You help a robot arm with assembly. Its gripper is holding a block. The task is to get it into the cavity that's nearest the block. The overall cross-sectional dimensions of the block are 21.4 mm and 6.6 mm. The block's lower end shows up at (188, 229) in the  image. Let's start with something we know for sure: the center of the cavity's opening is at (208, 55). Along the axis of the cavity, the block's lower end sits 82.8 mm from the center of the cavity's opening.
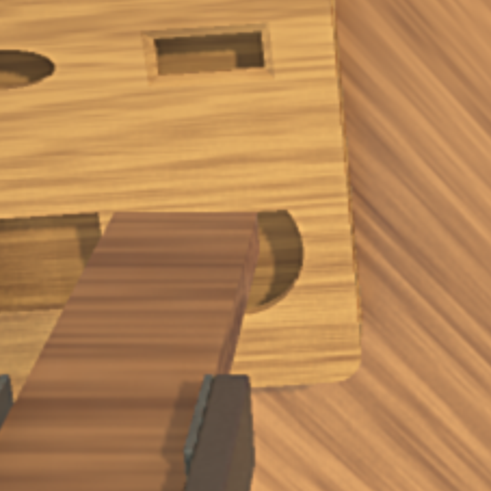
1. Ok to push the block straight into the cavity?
Not yet. Swing the block's rear end 3.8° toward the top of the picture, pivoting on its tip. Twist it 3.7° counterclockwise, as seen from its rear end. Move the block 7.1 mm left and 9.0 mm toward the top of the picture. Then guide it straight in.

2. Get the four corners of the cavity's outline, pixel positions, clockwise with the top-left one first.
(151, 40), (260, 33), (264, 70), (156, 77)

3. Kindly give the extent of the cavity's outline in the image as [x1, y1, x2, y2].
[151, 33, 264, 77]

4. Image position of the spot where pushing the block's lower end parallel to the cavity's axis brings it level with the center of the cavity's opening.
(244, 98)

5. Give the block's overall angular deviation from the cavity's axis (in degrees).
3.8°
